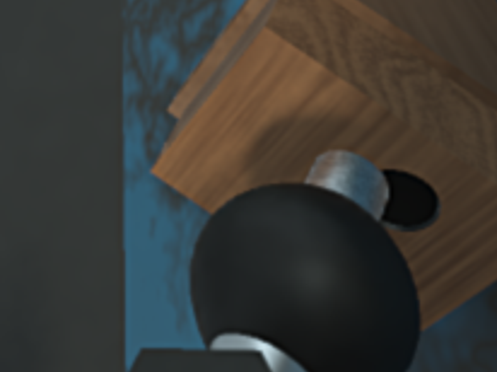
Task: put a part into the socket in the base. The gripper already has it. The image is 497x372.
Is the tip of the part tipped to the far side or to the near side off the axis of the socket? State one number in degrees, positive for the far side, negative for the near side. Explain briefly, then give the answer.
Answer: Tip at [351, 178]
20 mm back along its center line: [286, 328]
If it were straight, that would be at [316, 327]
The difference has a component of 13.1 px to the far side
At about 6.77 px/mm, that's 13.1 / 6.77 = 1.9 mm
Its back end leans asin(1.9 / 20) = 5° that way, so its tip points to the near side
Answer: -5

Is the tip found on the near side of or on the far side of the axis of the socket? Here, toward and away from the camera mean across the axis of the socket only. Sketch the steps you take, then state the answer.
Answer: Tip at [351, 178], socket at [398, 201]
Gap along the axis ≈ 7.2 mm
Pushed straight in, it lands at [360, 137]
Its miss has a component of 51.7 px to the near side
Scale that way ≈ 5.99 px/mm
Offset = 51.7 / 5.99 = 8.6 mm
Answer: Near side

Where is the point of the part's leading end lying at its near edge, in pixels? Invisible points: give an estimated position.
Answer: [354, 153]

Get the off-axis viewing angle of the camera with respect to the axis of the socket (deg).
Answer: 45

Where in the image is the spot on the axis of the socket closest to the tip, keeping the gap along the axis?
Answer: [391, 244]

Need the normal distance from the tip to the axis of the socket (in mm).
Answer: 10.5
